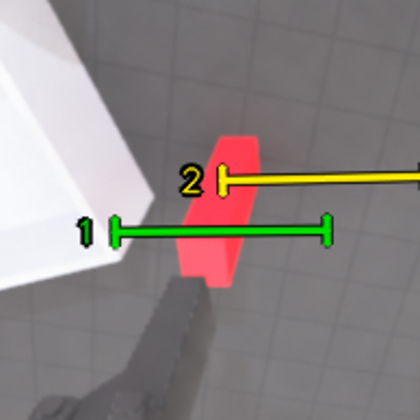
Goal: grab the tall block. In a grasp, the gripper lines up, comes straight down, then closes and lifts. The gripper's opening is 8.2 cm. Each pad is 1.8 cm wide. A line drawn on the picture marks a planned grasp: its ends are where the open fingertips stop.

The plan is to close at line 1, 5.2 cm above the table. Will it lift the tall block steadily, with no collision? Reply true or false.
true
